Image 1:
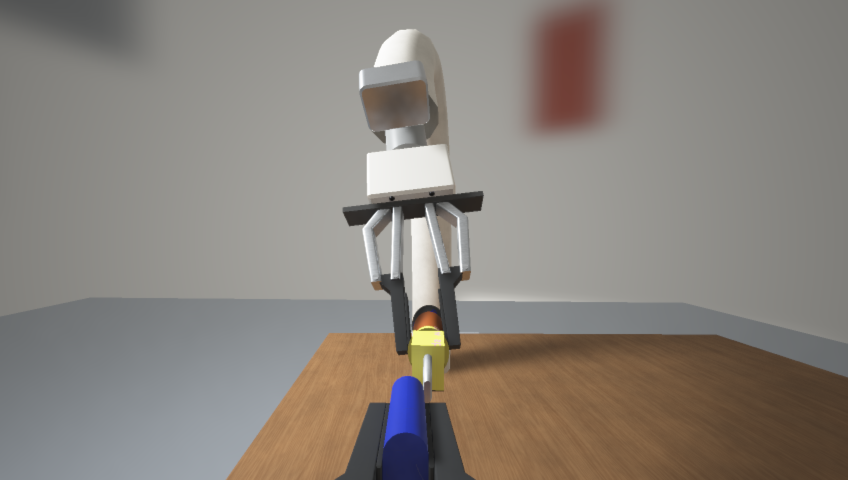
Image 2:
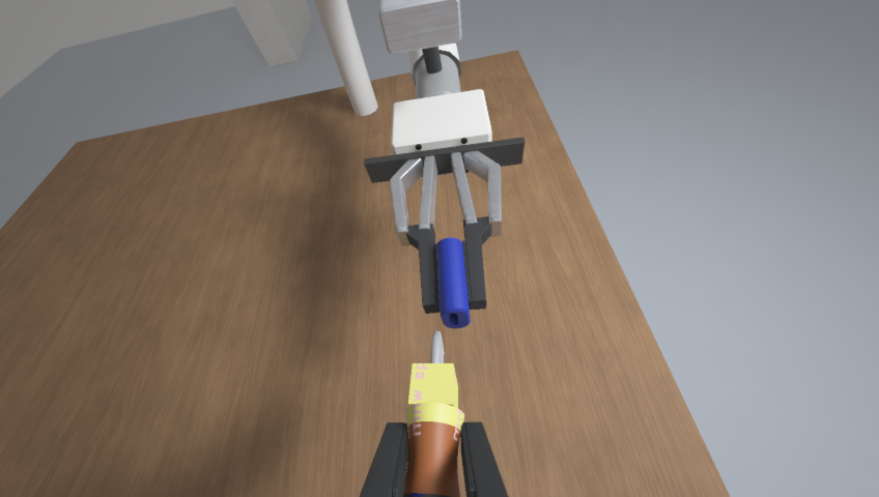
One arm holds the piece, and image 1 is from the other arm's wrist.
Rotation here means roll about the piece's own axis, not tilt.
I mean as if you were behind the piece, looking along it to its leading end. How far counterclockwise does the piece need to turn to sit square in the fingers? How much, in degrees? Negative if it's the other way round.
-6

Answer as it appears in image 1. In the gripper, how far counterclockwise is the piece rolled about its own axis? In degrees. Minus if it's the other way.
-6

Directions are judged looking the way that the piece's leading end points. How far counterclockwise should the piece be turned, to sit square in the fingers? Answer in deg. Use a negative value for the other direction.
-6

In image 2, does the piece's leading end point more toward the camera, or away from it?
Away
